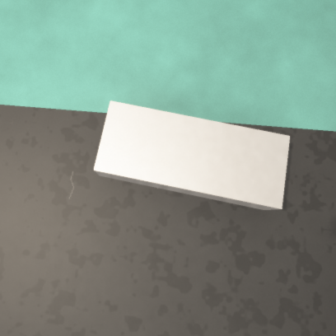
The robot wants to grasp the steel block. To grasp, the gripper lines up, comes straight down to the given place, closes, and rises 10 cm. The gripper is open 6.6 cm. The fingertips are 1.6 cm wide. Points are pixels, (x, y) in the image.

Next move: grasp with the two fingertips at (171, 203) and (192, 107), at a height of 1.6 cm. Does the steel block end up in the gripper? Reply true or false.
true
